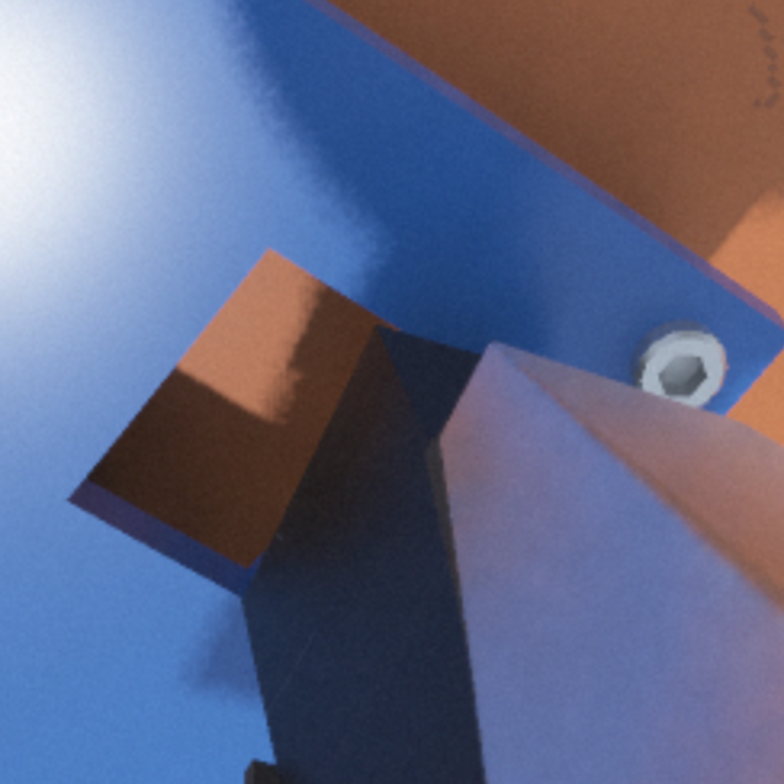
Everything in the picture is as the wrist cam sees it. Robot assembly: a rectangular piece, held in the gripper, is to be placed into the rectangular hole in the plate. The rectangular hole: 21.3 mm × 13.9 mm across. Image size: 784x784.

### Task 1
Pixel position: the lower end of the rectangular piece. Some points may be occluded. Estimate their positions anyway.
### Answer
(399, 486)

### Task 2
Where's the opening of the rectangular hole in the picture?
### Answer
(258, 436)

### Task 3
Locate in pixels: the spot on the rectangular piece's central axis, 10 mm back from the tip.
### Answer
(437, 583)

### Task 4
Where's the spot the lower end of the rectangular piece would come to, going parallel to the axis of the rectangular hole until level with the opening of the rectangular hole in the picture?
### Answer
(395, 465)

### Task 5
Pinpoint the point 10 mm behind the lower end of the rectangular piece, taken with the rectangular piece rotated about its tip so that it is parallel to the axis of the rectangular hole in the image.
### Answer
(418, 585)

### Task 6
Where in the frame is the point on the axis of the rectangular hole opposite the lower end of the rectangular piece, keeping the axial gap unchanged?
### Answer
(259, 457)

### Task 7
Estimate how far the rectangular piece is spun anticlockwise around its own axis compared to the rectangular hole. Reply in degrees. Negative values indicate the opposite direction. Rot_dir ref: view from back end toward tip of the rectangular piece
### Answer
13.4

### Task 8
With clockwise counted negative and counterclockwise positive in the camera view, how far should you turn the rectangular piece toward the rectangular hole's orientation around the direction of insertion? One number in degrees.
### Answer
-13.4°

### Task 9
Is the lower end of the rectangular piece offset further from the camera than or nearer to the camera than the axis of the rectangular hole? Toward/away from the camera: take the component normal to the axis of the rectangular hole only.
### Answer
Further

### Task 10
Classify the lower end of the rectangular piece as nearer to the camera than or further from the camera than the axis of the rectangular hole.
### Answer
Further

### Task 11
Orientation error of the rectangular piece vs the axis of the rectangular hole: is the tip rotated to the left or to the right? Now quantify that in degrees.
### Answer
6.1° left

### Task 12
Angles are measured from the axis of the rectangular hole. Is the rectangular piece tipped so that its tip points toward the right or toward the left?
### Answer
Its tip points toward the left.
